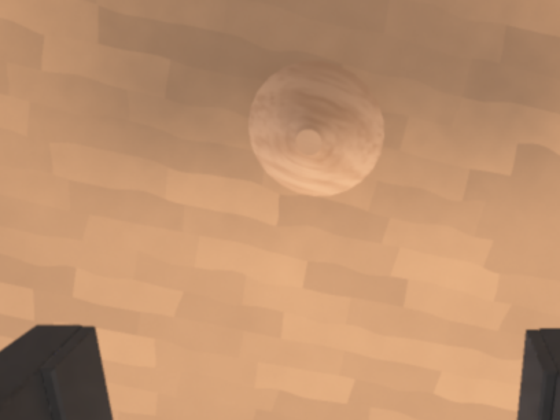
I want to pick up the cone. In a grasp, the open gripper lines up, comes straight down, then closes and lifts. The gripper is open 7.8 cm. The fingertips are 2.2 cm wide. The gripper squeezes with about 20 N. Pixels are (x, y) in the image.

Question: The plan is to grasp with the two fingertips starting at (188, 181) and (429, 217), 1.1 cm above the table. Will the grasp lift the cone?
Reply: No.
